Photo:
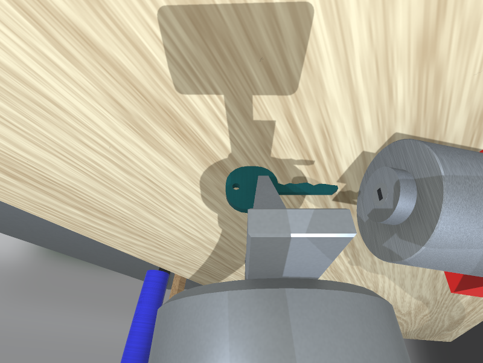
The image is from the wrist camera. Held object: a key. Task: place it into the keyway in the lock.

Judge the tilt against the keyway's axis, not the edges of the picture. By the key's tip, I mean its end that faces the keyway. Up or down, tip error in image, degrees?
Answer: Up 10.0°
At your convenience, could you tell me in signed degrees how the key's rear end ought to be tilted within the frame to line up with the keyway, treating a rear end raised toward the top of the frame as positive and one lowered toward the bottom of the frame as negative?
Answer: +10.0°
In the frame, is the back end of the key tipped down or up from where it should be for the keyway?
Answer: down
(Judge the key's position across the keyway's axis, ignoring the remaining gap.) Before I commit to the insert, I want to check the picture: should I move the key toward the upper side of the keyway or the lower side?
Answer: Move it toward the upper side in the picture.
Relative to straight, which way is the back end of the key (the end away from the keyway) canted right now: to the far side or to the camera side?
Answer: Far side
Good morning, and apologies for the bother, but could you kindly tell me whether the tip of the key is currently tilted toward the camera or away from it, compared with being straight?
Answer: Toward
